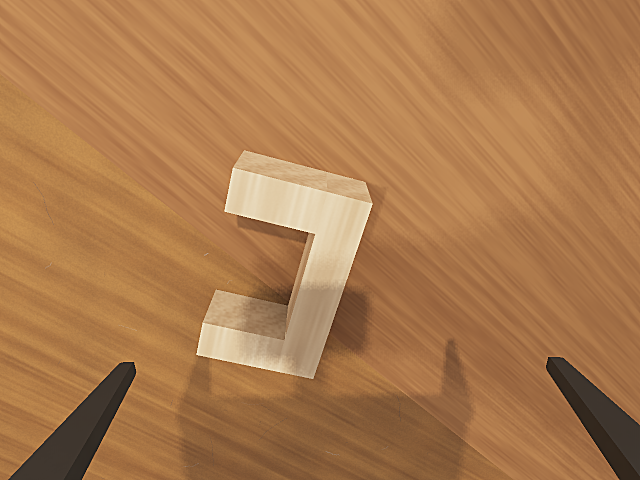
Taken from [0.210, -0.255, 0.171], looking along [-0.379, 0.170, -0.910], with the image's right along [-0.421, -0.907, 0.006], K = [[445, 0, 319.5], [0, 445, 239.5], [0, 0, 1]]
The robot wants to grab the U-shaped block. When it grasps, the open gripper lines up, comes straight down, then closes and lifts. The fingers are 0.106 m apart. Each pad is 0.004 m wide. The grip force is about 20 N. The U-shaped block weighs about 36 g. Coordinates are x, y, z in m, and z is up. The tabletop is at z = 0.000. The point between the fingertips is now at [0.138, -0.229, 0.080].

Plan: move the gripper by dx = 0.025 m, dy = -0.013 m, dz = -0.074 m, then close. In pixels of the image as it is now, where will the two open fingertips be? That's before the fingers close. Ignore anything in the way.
[197, 178] and [474, 175]

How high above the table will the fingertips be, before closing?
0.006 m

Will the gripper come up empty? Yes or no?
Yes
